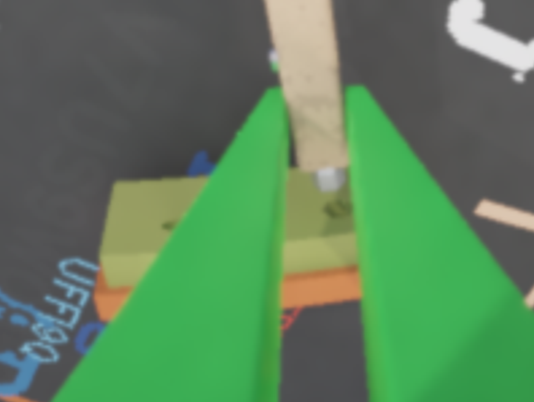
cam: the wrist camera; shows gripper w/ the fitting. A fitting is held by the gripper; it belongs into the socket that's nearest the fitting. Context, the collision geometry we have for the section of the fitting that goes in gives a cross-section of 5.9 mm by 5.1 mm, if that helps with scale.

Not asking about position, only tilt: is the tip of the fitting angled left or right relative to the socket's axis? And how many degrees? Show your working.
Tip at [329, 183]
30 mm back along its center line: [304, 32]
If it were straight, that would be at [320, 31]
The difference has a component of 16.3 px left
At about 6.07 px/mm, that's 16.3 / 6.07 = 2.7 mm
Its rear end leans asin(2.7 / 30) = 5° that way, so its tip points right
Final answer: 5 deg right
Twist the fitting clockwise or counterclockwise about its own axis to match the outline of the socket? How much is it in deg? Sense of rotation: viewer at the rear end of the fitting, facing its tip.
Unclear from this view: somewhere between 4 deg clockwise and 31 deg counterclockwise. I'd look again from closer, or from another side.
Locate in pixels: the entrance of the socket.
[338, 208]
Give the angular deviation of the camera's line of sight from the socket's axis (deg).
54
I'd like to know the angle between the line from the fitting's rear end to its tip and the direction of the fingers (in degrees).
91
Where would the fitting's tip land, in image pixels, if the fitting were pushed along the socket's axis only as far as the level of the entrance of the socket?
[330, 207]
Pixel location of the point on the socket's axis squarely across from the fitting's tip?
[337, 184]
